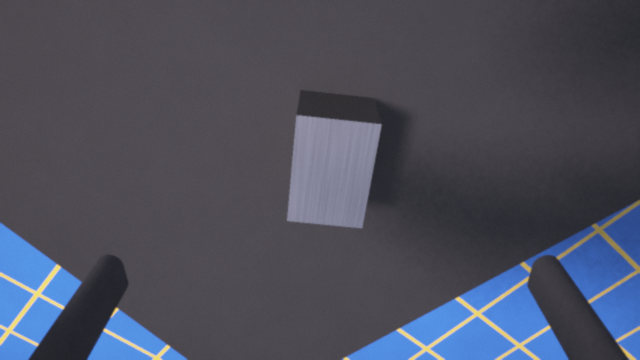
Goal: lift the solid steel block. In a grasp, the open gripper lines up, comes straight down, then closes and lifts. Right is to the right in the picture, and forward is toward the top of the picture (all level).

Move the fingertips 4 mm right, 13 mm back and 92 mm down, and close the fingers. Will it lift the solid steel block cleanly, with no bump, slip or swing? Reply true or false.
true

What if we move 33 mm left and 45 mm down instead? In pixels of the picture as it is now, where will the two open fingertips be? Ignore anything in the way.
(73, 168) and (351, 167)
